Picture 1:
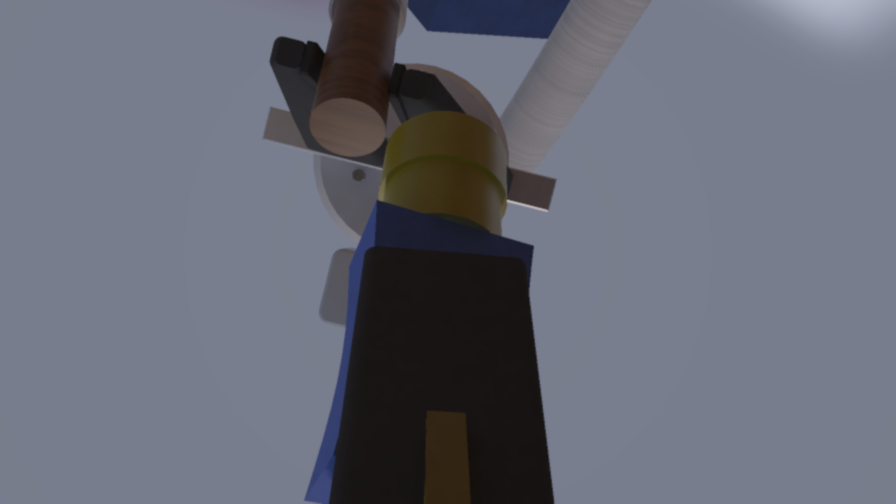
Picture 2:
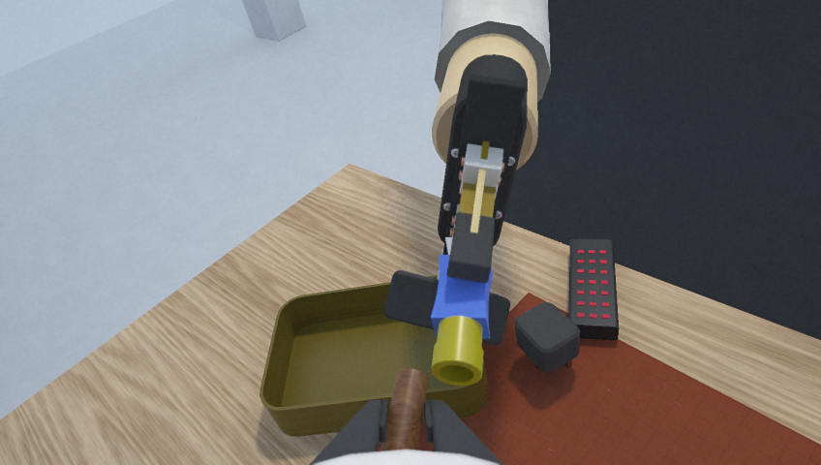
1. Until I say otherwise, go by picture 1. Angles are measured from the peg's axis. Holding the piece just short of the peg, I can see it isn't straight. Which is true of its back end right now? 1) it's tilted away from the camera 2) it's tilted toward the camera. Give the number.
2

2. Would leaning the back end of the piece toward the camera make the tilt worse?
Yes

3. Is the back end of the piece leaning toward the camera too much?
Yes

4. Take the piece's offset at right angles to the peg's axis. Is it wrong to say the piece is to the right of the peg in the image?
No

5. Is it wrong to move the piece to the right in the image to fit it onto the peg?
Yes

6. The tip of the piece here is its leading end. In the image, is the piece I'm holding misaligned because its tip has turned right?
Yes

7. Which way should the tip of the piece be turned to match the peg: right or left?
Left

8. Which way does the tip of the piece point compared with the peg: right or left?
Right
